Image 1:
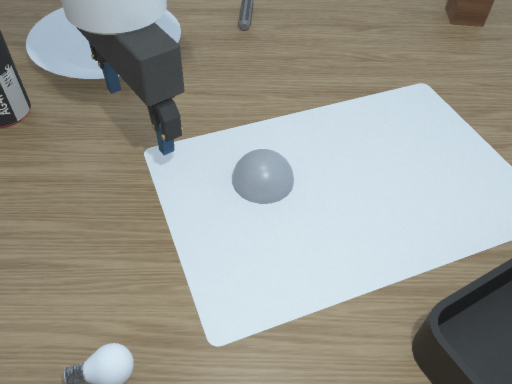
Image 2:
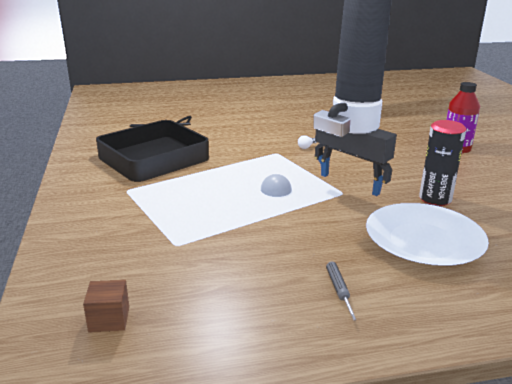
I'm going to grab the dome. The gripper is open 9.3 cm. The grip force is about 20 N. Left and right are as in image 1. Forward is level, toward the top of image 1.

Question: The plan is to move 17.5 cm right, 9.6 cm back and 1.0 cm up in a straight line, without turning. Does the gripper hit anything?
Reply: No.
